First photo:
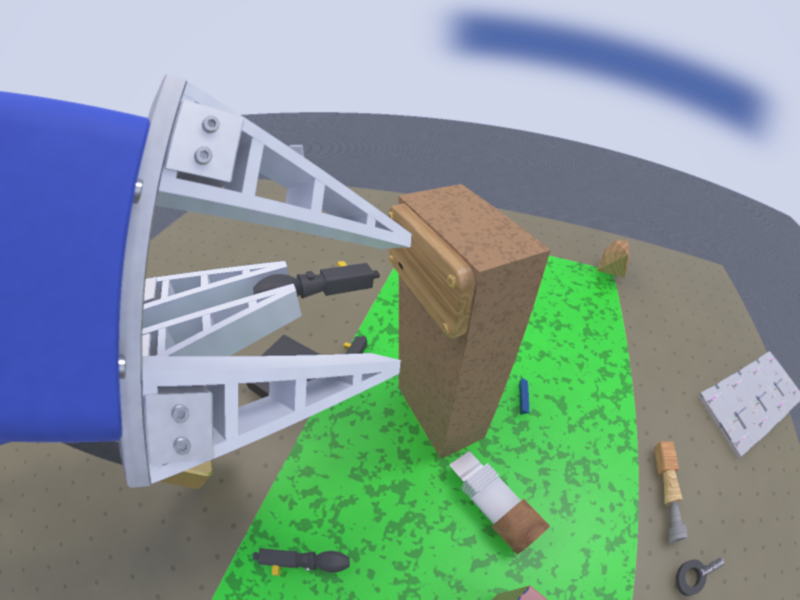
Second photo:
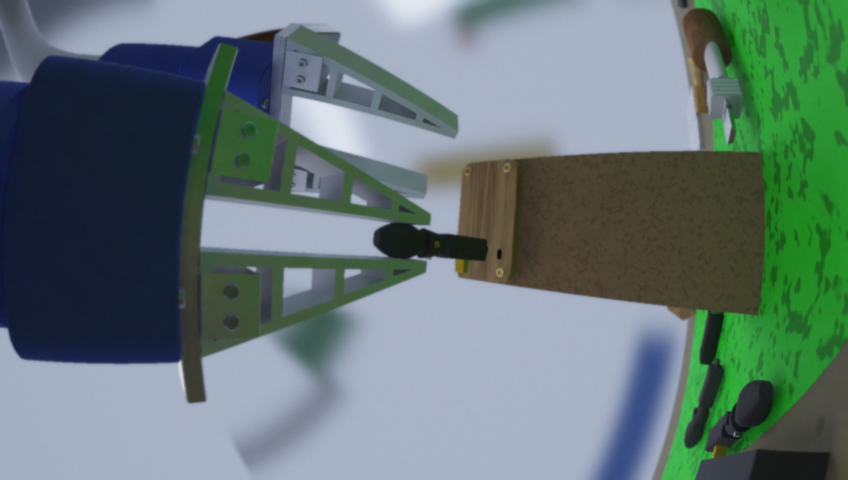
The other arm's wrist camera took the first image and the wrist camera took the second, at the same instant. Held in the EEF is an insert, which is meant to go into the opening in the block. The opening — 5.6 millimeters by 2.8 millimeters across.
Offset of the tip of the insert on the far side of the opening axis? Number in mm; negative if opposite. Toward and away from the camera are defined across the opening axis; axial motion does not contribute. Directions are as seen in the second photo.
0
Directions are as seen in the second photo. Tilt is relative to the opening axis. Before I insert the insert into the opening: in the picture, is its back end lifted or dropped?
Lifted
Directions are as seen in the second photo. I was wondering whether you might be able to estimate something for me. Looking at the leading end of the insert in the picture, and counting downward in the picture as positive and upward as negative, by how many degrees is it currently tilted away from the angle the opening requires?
+1.6°
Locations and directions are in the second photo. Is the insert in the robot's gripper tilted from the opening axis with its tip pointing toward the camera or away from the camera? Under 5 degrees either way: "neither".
toward
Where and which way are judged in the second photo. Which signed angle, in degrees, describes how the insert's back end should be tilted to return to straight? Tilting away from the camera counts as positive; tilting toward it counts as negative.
-9.8°
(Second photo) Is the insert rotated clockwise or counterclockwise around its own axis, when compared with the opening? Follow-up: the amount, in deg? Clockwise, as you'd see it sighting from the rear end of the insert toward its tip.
Unclear from this view: probably between 8.0 degrees clockwise and 19.0 degrees counterclockwise. I'd look again from closer, or from another side.
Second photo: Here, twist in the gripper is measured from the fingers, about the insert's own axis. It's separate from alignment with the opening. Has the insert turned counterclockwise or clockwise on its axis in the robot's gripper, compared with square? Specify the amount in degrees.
Hard to tell from this view: somewhere between 5.0 degrees clockwise and 22.0 degrees counterclockwise. A closer look or another angle would help.
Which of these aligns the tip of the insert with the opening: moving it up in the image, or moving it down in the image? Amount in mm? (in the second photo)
down, 1 mm
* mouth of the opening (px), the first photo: (400, 265)
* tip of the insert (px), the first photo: (378, 274)
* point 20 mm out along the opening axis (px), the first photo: (363, 276)
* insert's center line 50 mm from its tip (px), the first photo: (277, 290)
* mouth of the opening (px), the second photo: (499, 254)
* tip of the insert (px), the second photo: (486, 250)
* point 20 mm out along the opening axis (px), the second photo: (478, 253)
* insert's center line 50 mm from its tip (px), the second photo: (399, 240)
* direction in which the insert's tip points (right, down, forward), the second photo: [0.80, 0.10, 0.60]
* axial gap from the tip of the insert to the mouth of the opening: 13 mm
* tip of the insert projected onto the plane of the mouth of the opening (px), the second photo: (499, 251)
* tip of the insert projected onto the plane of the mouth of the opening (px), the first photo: (402, 267)
